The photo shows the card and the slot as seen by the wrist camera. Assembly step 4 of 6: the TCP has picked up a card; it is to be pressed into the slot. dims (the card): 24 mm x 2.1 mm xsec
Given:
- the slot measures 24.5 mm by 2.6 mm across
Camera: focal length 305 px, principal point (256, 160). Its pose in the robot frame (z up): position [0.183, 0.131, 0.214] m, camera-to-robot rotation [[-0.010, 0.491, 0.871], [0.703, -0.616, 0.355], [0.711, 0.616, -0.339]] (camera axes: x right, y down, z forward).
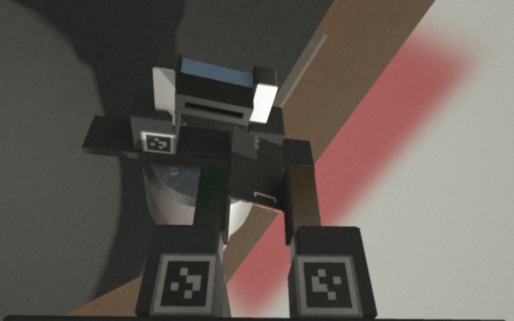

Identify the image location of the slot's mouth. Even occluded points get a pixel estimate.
(214, 110)
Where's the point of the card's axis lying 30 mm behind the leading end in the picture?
(256, 199)
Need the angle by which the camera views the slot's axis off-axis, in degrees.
44 deg
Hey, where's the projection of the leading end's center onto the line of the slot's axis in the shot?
(212, 128)
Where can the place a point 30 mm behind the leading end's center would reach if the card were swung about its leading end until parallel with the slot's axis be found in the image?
(259, 199)
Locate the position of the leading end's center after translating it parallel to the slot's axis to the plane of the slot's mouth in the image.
(256, 120)
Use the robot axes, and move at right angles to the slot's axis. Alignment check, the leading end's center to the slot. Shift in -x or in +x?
-x
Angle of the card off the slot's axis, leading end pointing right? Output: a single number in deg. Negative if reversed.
2
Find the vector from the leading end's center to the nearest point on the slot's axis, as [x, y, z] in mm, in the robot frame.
[-6.6, -12.6, -13.2]
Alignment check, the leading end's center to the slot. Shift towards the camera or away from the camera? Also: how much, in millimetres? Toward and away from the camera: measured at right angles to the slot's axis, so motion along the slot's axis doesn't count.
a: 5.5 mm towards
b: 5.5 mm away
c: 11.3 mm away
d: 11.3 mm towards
a
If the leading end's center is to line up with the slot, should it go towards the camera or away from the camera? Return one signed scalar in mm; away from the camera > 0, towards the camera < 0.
-5.5
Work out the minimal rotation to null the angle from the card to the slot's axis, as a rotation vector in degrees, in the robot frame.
[-2, 0, 0]
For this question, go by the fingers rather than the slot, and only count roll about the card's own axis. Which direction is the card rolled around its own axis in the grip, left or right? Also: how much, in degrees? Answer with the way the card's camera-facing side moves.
right, 30 deg
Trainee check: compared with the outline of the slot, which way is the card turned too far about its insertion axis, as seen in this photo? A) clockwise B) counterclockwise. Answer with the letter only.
A
